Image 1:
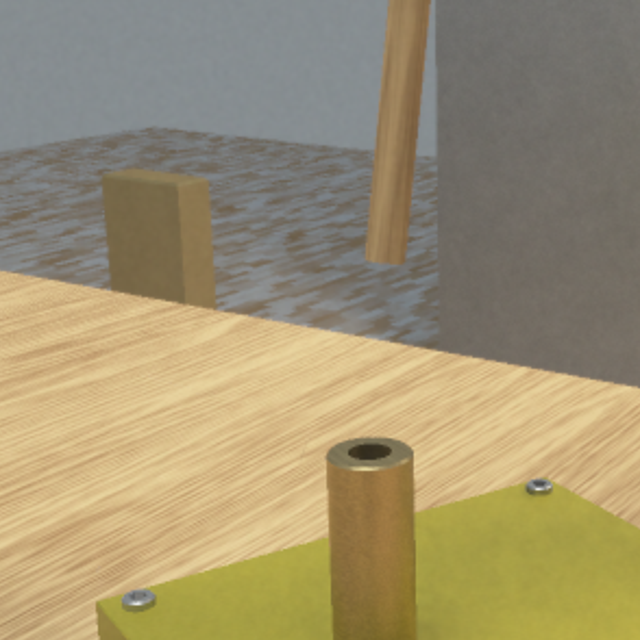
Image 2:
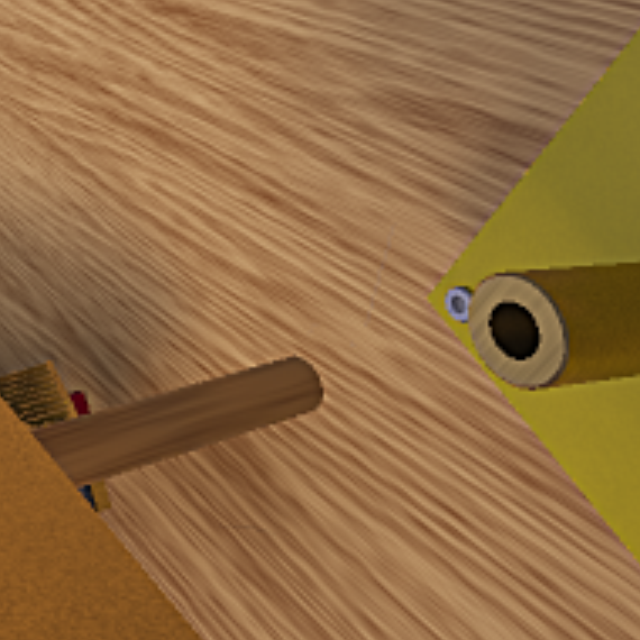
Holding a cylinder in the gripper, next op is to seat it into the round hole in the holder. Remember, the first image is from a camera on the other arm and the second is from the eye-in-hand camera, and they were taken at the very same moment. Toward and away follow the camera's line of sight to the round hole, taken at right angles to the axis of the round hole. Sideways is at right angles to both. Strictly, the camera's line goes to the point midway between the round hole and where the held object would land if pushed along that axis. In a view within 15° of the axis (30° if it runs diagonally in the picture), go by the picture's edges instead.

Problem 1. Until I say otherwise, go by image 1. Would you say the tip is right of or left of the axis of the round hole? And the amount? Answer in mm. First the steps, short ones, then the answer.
Tip at (385, 261), round hole at (369, 451)
Gap along the axis ≈ 29.9 mm
Pushed straight in, it lands at (389, 458)
Its miss has a component of 19.5 px right
Scale that way ≈ 6.84 px/mm
Offset = 19.5 / 6.84 = 2.9 mm
So: 2.9 mm right
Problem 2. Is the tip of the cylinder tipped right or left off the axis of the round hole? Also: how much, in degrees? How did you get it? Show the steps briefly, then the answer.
Tip at (385, 261)
30 mm back along its center line: (405, 44)
If it were straight, that would be at (380, 43)
The difference has a component of 25.9 px right
At about 7.46 px/mm, that's 25.9 / 7.46 = 3.5 mm
Its back end leans asin(3.5 / 30) = 7° that way, so its tip points left
So: 7 degrees left
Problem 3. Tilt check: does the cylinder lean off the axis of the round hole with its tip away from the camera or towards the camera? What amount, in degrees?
6 degrees towards
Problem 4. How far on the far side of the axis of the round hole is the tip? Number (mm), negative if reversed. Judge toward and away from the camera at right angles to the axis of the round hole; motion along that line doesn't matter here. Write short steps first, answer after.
Image 1: tip at (385, 261), round hole at (369, 451)
Image 2: tip at (300, 384), round hole at (513, 330)
Let g be the gap along the axis, d the offset away from image 1's camera, and s the offset to the right in image 1
s ≈ 2.9 mm
In image 1 it looks 26.6 mm out along the axis: 0.93 g + 0.37 d = 26.6
In image 2 it looks 21.2 mm out along the axis: 0.64 g - 0.77 d - 0.05 s = 21.2
Solving: g = 29.8 mm, d = -3.0 mm
So: -3.0
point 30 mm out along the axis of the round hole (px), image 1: (364, 255)
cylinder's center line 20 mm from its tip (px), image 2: (162, 426)
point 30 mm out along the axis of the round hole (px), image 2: (311, 351)
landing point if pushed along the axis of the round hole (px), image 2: (500, 359)
